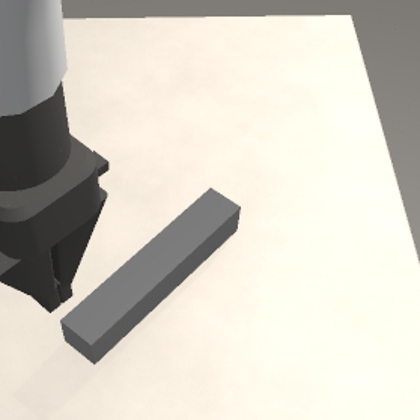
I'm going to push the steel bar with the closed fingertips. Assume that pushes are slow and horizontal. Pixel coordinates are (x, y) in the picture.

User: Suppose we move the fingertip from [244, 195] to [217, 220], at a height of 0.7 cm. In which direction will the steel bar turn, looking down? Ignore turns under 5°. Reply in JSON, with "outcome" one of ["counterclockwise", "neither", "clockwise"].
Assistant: {"outcome": "neither"}
